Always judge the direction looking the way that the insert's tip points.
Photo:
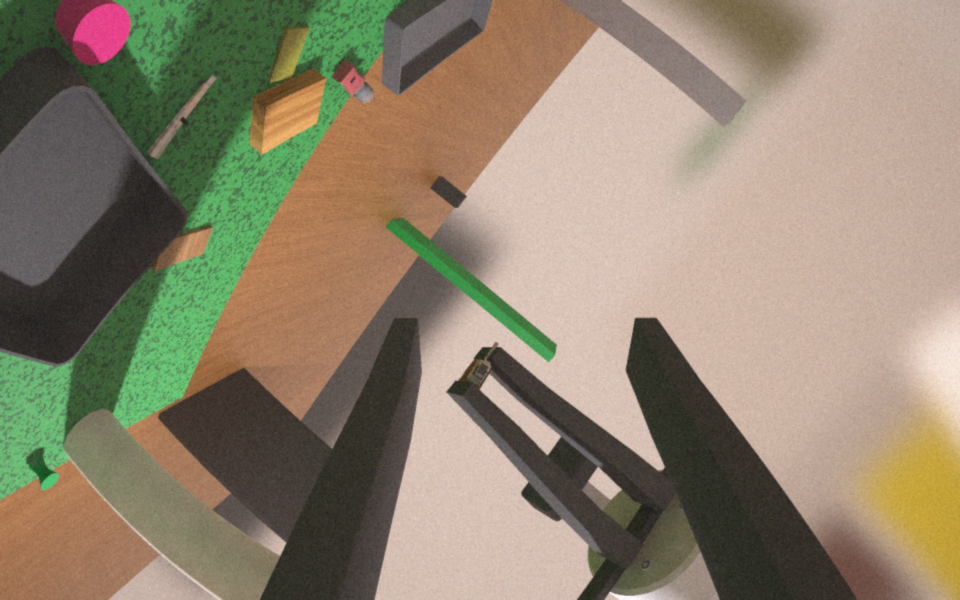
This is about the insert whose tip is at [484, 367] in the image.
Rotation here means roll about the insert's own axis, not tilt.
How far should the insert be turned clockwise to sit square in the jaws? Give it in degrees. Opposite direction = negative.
-7
